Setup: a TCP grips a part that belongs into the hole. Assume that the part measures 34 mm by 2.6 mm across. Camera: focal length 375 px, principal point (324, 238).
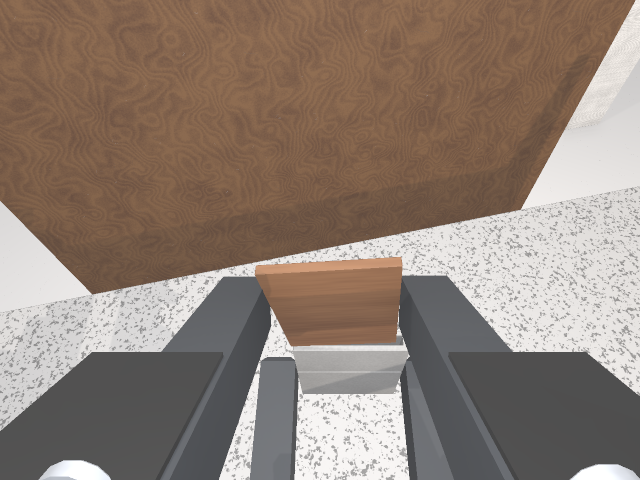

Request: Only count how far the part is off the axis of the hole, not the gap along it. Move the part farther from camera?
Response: Yes

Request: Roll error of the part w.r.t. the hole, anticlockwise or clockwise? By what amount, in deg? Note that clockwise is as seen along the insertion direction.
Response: 0 deg

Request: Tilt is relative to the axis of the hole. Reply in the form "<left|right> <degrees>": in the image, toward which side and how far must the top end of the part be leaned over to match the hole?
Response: right 5

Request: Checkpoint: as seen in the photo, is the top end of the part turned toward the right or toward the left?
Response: left

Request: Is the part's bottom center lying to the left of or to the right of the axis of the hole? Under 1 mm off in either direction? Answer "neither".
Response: Left

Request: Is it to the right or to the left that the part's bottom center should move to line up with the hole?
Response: Right

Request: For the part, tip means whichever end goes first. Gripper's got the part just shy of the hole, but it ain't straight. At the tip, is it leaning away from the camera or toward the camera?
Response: Away

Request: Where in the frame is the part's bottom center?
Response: (342, 340)

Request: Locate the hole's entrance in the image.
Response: (350, 340)

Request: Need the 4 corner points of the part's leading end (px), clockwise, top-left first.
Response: (291, 339), (395, 334), (395, 342), (290, 346)

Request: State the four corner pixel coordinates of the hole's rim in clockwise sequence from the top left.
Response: (299, 335), (402, 335), (403, 345), (298, 345)

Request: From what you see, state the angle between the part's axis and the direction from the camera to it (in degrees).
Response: 22

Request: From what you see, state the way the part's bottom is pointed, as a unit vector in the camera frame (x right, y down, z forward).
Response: [0.12, 0.60, 0.79]

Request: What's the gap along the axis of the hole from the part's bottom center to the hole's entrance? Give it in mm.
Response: 3 mm

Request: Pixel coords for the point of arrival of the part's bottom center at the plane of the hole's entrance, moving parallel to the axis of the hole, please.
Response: (342, 345)

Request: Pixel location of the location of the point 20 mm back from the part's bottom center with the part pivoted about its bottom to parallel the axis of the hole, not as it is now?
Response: (343, 311)

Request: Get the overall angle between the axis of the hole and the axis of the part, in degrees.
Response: 6

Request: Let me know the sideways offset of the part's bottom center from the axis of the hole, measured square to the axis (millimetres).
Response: 3
